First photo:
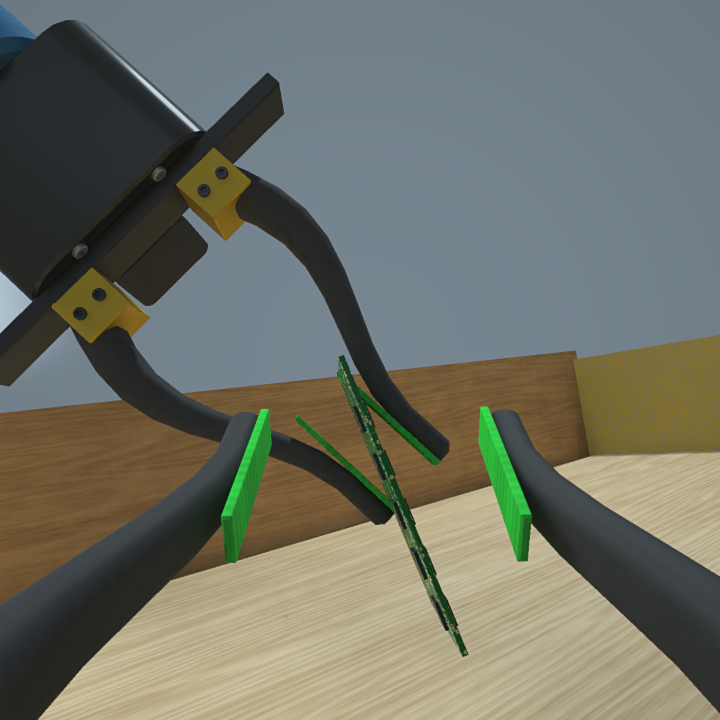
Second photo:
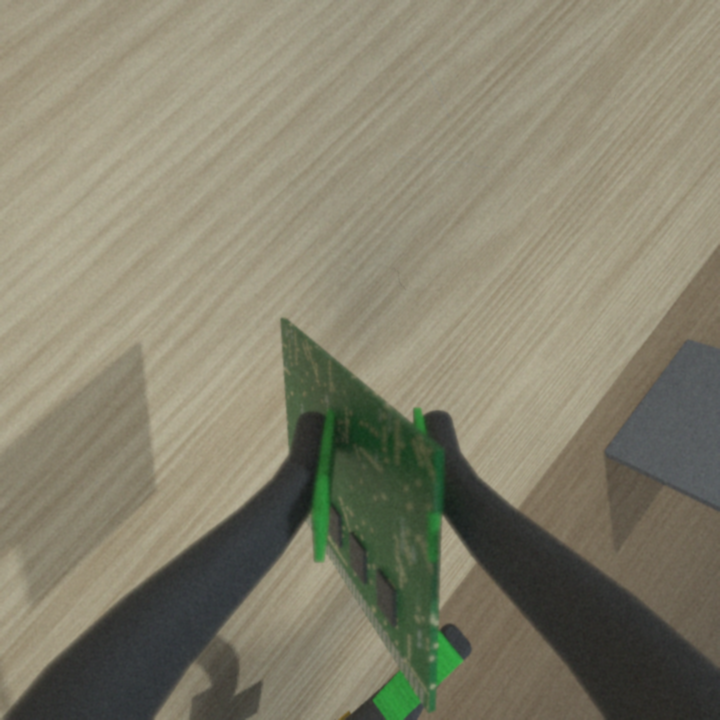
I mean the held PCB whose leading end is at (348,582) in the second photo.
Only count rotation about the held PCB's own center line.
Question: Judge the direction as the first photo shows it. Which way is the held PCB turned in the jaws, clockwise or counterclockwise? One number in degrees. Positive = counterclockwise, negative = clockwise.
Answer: -25

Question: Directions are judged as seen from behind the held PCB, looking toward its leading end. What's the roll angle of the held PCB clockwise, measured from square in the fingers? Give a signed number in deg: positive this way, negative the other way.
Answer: -25
